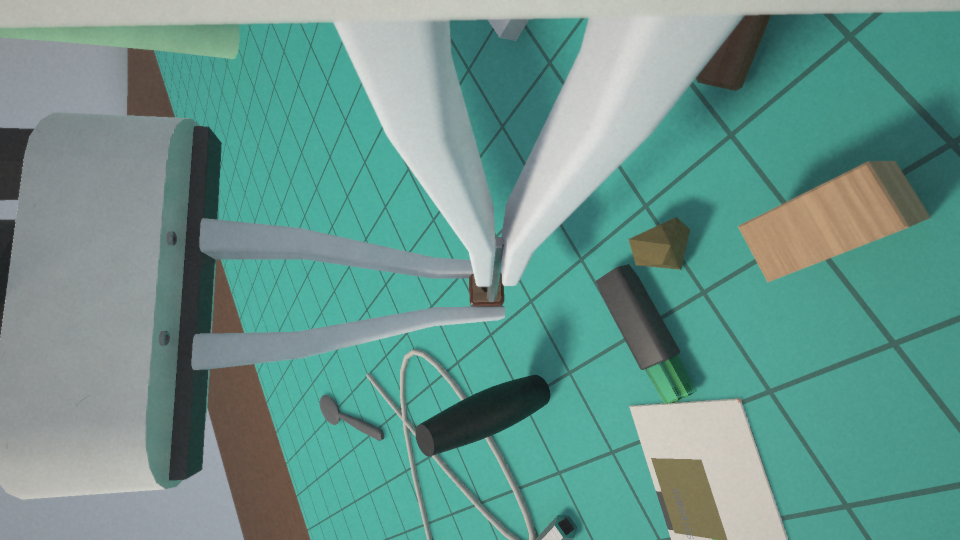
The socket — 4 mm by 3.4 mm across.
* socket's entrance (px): (486, 287)
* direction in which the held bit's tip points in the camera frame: [-0.01, 0.31, 0.95]
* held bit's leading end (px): (491, 298)
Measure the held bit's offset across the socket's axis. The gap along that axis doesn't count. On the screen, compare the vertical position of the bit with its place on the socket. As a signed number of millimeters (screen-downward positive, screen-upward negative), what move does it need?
-4.6 mm
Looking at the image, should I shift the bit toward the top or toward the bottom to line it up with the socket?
Shift it toward the top of the image.
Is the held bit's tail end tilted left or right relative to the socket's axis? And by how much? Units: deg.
1° right
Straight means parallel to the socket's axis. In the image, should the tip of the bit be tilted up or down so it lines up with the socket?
up
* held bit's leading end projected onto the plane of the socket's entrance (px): (491, 298)
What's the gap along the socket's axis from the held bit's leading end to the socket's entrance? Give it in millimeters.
Can't tell exactly when looking along the axis: probably 0 to 16 mm. A side view would help.
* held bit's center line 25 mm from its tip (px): (493, 278)
